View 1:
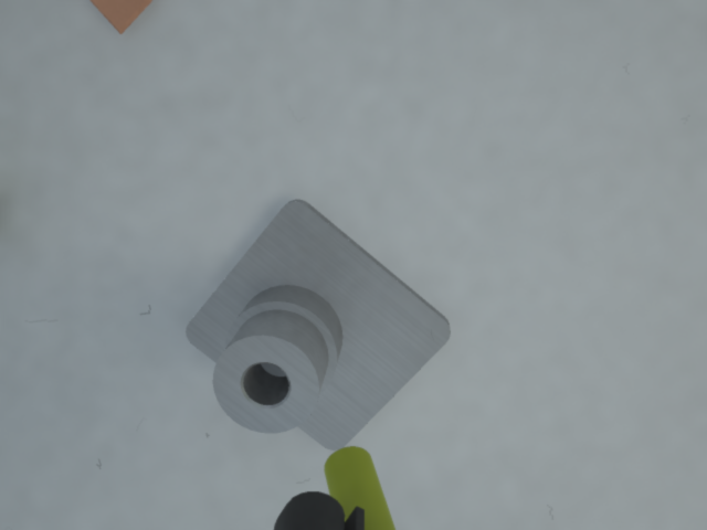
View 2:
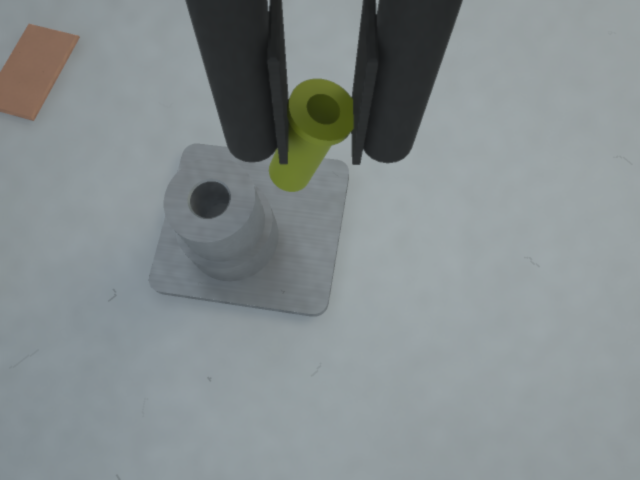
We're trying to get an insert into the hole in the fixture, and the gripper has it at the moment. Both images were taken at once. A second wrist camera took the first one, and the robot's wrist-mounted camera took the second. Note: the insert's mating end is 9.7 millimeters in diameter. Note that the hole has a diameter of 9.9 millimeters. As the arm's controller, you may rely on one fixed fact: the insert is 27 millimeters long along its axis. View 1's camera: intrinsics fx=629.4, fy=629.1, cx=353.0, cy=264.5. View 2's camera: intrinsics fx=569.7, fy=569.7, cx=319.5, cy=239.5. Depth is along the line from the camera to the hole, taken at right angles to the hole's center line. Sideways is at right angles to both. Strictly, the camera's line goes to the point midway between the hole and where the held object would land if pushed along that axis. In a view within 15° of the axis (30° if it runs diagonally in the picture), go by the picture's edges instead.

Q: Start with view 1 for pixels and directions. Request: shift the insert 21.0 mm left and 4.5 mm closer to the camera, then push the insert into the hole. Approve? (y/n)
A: No. Tilt the insert's back end 20 deg left and 5 deg closer to the camera, pivoting on its tip. Then make that move, and guide it straight in.
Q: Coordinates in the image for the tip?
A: (348,465)
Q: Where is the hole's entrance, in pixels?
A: (265,385)
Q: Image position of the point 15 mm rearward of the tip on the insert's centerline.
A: (365,526)
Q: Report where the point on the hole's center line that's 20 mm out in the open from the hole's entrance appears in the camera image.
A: (240,436)
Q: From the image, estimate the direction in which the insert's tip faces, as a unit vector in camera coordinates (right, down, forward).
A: [-0.21, -0.43, 0.88]
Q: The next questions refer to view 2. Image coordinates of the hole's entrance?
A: (209,198)
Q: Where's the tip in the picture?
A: (289,172)
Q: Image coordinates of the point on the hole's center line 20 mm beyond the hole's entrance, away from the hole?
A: (185,161)
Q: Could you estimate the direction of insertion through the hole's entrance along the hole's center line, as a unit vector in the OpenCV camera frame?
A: [0.07, 0.33, 0.94]
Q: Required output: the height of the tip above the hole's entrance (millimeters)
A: 12.0 mm
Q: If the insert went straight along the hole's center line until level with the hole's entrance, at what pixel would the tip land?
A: (295,194)
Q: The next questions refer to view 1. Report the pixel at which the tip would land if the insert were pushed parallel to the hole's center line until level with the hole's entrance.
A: (353,433)
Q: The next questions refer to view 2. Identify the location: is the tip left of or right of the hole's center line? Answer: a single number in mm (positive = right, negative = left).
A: 19.8
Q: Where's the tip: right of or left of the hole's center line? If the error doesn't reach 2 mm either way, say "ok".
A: right
